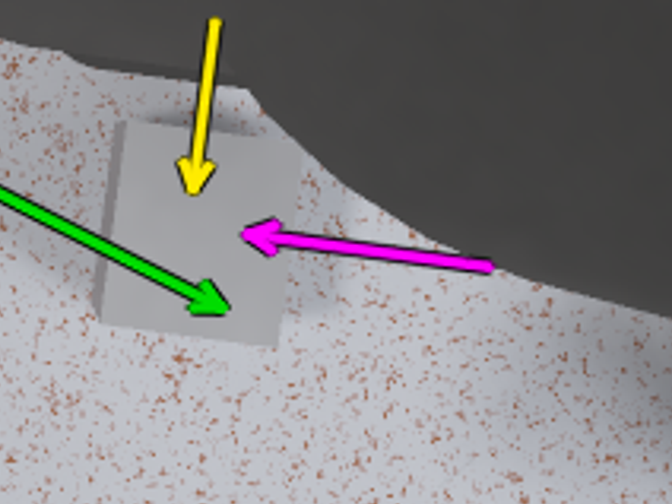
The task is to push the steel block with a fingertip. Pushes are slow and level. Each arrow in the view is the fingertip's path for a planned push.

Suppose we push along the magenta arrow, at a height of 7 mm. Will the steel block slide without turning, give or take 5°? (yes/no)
yes
